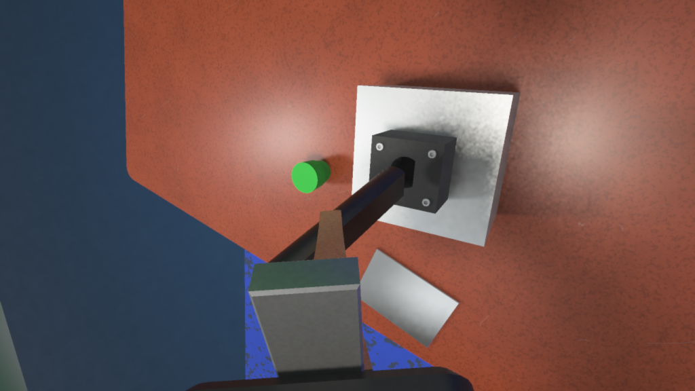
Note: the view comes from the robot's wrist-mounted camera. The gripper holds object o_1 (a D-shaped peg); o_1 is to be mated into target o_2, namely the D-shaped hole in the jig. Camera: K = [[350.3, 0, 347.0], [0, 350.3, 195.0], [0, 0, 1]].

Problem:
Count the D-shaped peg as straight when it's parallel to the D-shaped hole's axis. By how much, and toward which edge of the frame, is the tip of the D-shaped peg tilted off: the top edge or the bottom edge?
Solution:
16° toward the top edge
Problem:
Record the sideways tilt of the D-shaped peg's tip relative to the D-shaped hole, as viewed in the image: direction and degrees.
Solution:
Right, 11°
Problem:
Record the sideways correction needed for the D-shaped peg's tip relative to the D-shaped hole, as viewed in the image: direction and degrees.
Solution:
Left, 11°
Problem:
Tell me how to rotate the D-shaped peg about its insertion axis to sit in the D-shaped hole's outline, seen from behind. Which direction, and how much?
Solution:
Counterclockwise, 5 degrees
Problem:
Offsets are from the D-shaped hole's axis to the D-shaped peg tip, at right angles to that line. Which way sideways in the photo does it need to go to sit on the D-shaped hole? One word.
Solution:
left
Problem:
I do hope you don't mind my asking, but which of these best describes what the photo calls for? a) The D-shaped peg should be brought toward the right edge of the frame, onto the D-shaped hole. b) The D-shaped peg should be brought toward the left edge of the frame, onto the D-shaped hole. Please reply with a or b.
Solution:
b
